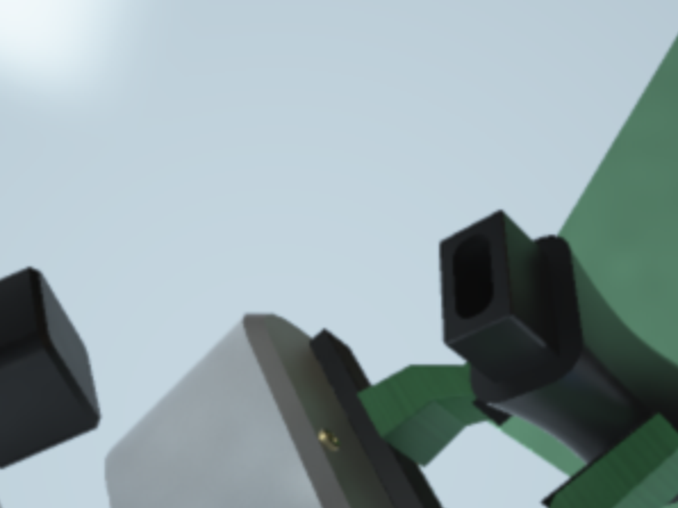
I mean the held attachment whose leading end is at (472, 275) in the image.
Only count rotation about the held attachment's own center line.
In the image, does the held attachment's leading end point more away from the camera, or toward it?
toward
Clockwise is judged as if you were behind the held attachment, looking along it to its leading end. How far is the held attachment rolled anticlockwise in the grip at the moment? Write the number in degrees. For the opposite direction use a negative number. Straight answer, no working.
26
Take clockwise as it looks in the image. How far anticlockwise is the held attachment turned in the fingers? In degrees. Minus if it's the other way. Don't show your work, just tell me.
-26
